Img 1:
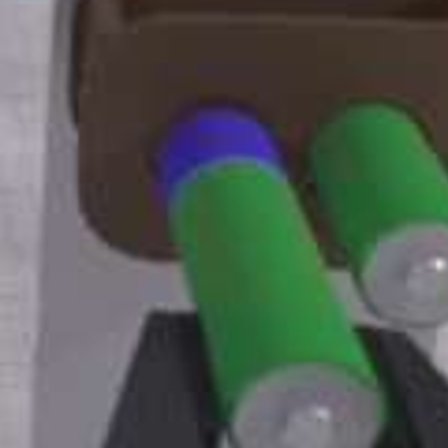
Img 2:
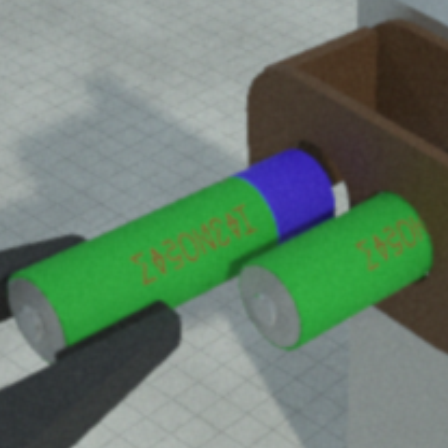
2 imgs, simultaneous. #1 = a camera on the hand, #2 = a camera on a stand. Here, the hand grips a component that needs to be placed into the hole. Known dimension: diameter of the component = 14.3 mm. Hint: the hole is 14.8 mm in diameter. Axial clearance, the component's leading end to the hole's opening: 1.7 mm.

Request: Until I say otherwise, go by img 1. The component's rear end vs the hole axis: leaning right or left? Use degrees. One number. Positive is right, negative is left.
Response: 1
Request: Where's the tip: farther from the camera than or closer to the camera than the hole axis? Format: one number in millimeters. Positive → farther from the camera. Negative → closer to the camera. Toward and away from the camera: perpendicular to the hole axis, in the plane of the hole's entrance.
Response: 0.2
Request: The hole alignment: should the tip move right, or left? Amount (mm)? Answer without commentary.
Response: 0.1 mm right
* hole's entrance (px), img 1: (213, 152)
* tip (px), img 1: (215, 161)
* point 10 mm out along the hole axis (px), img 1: (225, 193)
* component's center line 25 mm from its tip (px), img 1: (253, 271)
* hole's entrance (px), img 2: (314, 185)
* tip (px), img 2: (306, 190)
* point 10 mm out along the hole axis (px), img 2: (266, 208)
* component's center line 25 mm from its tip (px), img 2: (181, 250)
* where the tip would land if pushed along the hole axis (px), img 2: (314, 186)
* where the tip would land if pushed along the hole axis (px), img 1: (213, 154)
